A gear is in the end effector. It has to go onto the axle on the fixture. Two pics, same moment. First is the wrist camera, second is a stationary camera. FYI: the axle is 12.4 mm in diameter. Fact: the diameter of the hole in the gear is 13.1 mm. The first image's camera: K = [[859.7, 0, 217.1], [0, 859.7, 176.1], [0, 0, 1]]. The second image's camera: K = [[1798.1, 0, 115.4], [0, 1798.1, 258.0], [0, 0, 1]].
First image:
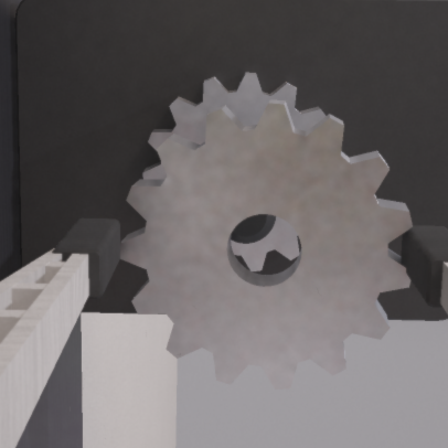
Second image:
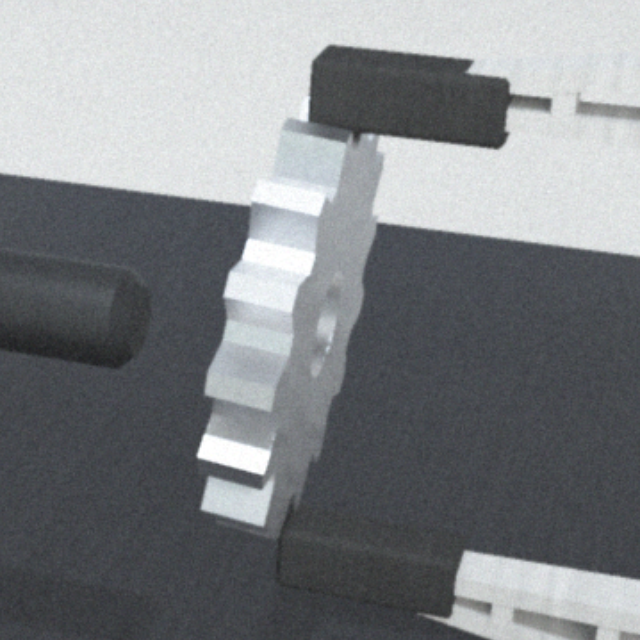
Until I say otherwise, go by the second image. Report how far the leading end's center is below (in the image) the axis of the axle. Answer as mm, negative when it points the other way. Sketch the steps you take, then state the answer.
Leading end at (266, 309), axle at (140, 321)
Gap along the axis ≈ 15.2 mm
Pushed straight on, it lands at (144, 290)
Its miss has a component of 31.0 px toward the top of the picture
Scale that way ≈ 8.34 px/mm
Offset = 31.0 / 8.34 = 3.7 mm
Answer: -3.7
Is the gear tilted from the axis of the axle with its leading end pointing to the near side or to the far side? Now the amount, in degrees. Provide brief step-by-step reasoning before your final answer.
If it were straight, the gear would be seen about 78° from end-on
It's seen about 80° from end-on
Its tail end leans 80 - 78 = 2° to the far side, so its leading end points to the near side
Answer: 2 deg to the near side
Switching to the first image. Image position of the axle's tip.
(245, 216)
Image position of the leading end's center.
(266, 240)
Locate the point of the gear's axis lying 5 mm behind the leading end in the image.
(264, 247)
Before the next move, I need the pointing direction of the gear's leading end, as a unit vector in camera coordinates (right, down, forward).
[0.11, -0.17, 0.98]
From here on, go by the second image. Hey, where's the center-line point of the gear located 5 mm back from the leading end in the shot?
(308, 319)
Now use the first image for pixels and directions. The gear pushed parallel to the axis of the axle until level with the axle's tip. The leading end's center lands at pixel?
(263, 221)
